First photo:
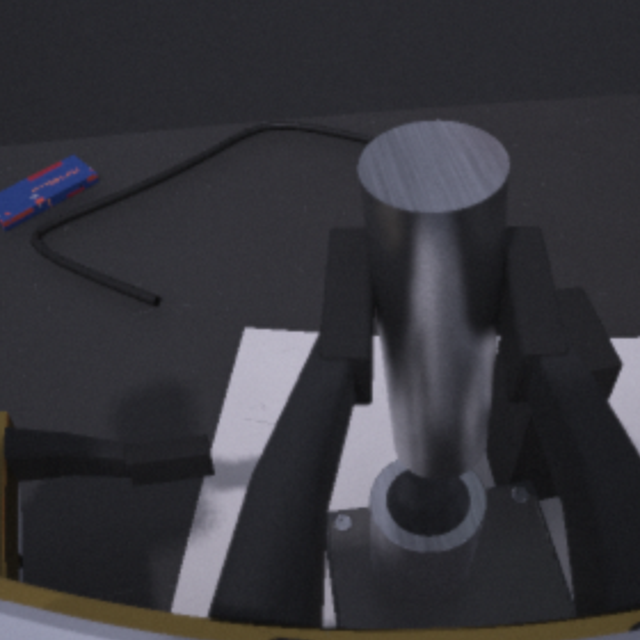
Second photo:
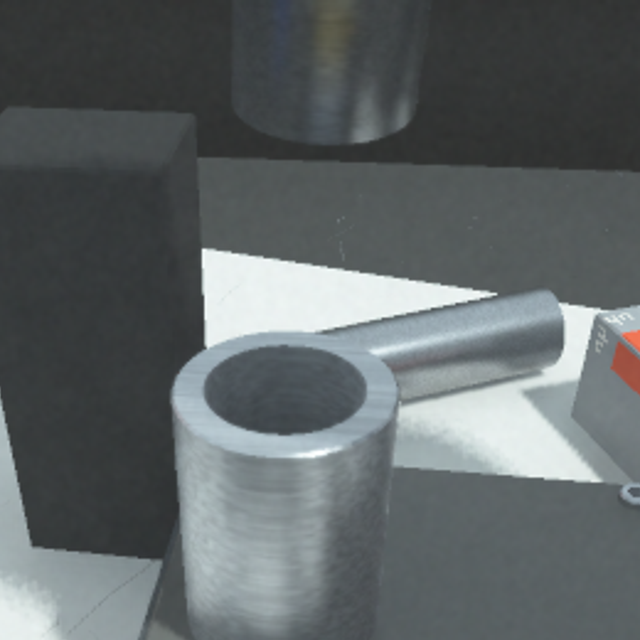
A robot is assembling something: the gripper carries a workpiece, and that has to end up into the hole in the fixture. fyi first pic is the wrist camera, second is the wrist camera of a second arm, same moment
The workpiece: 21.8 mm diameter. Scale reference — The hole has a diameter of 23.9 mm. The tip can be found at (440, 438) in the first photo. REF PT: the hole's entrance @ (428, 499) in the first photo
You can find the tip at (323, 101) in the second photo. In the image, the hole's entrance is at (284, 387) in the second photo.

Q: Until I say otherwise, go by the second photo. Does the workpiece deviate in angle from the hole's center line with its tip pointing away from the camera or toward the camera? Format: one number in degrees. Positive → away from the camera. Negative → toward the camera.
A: 5
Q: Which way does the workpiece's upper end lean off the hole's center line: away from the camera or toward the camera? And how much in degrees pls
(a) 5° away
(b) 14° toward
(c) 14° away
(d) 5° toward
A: d
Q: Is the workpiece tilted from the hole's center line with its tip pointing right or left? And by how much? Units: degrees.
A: Left, 2°
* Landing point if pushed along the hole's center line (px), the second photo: (313, 389)
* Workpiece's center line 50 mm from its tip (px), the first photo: (437, 299)
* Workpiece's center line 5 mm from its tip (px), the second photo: (326, 57)
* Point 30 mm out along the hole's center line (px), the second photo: (287, 182)
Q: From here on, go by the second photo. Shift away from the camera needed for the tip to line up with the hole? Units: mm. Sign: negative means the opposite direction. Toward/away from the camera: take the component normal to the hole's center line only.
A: 0.5
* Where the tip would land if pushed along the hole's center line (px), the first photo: (431, 512)
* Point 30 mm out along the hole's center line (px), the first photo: (434, 445)
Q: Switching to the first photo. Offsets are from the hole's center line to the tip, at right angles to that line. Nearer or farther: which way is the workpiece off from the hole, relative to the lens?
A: Nearer
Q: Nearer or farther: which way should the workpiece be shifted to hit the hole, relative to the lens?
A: Farther
